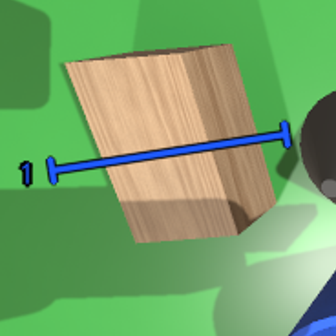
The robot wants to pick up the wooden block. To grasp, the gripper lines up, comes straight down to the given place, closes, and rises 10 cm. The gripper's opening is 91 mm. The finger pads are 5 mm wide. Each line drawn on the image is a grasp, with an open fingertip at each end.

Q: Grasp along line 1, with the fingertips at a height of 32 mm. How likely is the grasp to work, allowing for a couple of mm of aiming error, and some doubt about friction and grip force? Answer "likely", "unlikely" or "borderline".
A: likely
